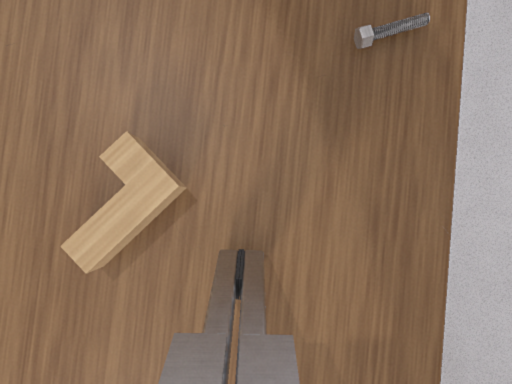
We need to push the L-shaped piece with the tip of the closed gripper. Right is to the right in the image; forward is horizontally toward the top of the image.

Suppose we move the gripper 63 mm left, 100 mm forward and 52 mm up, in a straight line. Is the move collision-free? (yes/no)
yes

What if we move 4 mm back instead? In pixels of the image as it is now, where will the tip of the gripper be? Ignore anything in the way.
(241, 265)
